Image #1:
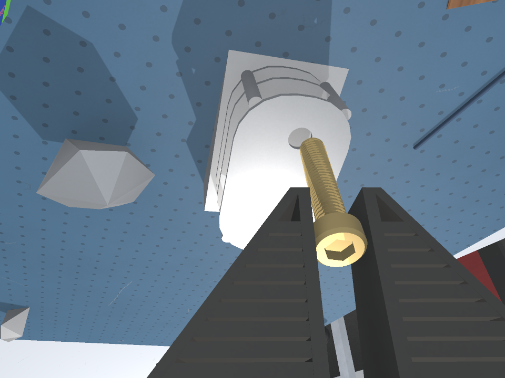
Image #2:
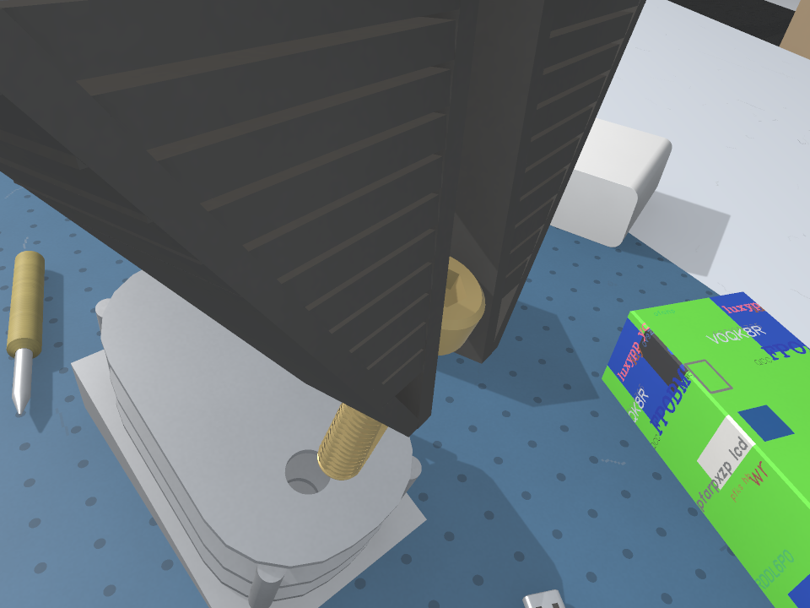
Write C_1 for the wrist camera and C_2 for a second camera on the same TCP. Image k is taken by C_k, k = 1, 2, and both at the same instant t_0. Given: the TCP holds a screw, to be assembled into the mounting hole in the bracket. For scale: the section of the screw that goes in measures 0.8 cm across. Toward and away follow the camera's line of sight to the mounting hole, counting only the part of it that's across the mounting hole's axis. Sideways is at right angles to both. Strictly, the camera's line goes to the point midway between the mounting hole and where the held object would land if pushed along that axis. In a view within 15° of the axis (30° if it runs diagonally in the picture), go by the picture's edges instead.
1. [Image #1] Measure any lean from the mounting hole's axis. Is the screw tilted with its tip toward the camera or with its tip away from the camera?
It's tilted 3° with its tip away from the camera.

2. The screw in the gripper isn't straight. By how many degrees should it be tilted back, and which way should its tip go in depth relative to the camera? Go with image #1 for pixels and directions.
3°, tip toward the camera

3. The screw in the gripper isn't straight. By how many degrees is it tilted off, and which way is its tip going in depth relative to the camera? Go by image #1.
3°, tip away from the camera

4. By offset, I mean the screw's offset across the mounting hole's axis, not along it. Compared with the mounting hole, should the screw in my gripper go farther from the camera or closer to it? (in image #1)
It should go farther from the camera.

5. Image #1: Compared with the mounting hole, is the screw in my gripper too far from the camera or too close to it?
It's too close to the camera.

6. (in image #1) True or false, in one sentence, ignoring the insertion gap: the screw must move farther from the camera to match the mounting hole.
True, it must move farther from the camera.

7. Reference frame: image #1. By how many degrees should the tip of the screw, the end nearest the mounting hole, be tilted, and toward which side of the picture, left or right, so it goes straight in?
6° to the left

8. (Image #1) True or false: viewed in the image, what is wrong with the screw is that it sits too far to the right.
True

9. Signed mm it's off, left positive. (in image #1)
-2 mm

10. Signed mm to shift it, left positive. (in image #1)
2 mm
